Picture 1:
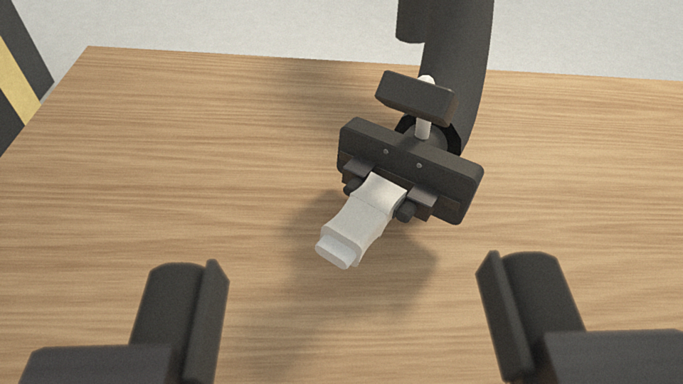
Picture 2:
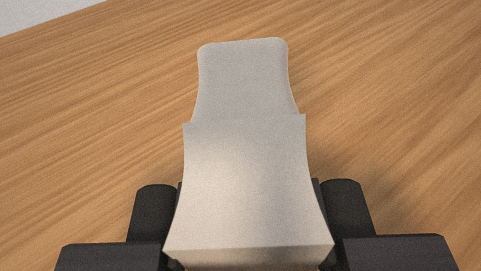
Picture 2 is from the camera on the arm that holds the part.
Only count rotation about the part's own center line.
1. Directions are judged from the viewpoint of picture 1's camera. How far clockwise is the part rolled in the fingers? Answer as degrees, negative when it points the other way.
4

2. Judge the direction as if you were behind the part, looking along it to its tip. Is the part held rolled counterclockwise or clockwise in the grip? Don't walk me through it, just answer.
counterclockwise

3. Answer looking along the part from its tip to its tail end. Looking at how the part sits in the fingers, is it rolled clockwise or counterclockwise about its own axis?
clockwise
